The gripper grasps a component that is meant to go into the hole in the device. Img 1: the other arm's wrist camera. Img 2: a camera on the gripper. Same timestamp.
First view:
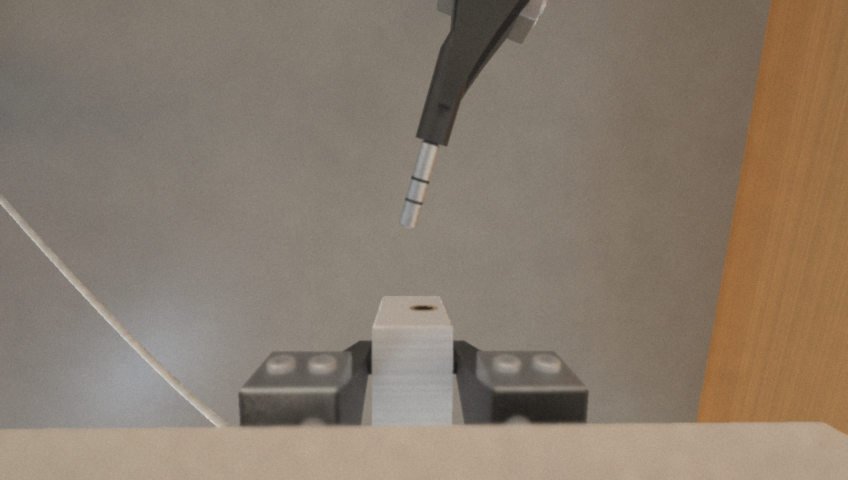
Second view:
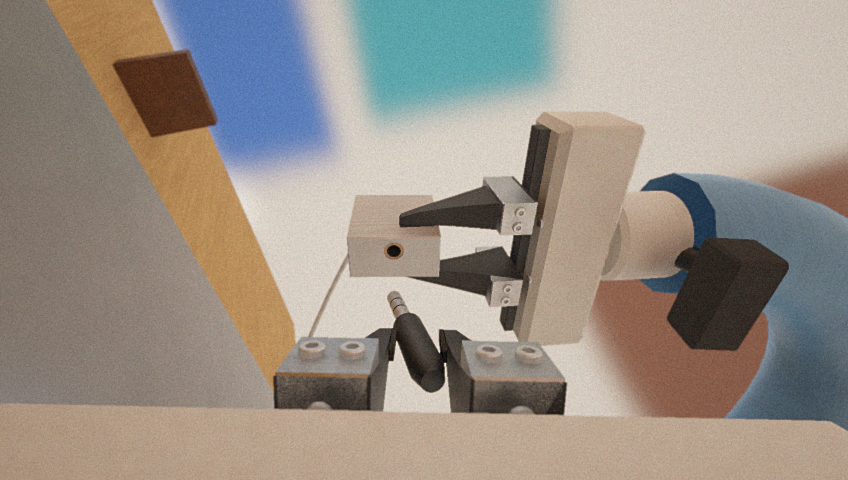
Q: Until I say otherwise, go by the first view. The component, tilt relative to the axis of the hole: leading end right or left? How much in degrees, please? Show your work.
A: Leading end at [406, 226]
30 mm back along its center line: [431, 141]
If it were straight, that would be at [407, 140]
The difference has a component of 24.1 px right
At about 2.95 px/mm, that's 24.1 / 2.95 = 8.2 mm
Its tail end leans asin(8.2 / 30) = 16° that way, so its leading end points left
Final answer: left, 16°
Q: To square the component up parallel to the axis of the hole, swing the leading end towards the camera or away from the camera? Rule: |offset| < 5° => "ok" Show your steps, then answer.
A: If it were straight, the component would be seen about 89° from end-on
It's seen about 79° from end-on
Its tail end leans 89 - 79 = 10° towards the camera, so its leading end points away from the camera
Final answer: towards
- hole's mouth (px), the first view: [423, 308]
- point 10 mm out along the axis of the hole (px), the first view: [424, 280]
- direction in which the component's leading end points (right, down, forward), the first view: [-0.28, 0.94, 0.22]
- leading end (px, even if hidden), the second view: [393, 296]
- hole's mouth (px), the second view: [393, 251]
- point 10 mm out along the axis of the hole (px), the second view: [393, 261]
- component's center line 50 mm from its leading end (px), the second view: [420, 354]
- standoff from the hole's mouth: 28.6 mm
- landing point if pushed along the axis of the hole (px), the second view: [393, 261]
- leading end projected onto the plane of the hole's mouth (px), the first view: [406, 308]
